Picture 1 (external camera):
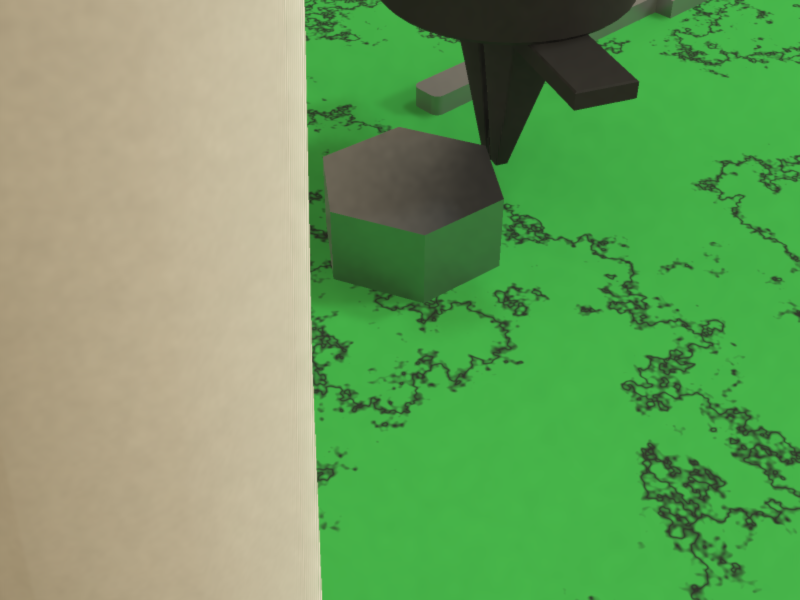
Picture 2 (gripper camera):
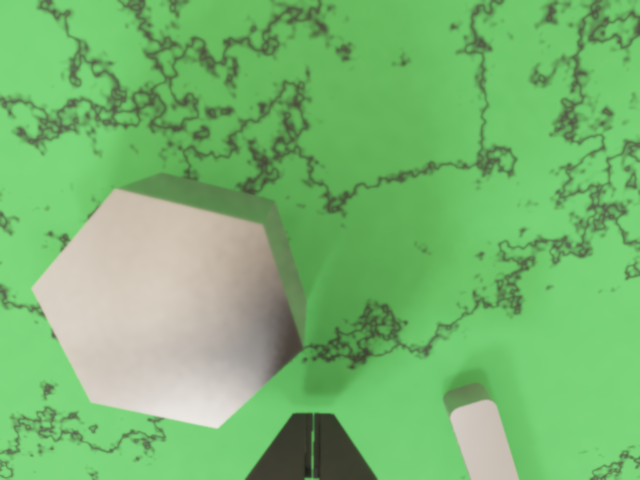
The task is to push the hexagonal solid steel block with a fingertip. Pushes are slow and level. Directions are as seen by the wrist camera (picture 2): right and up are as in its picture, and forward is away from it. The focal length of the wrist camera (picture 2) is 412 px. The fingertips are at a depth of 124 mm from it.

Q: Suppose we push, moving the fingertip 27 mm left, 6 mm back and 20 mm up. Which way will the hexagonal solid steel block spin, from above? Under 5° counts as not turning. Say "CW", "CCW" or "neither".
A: CW

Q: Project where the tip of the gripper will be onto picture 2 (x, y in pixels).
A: (217, 355)
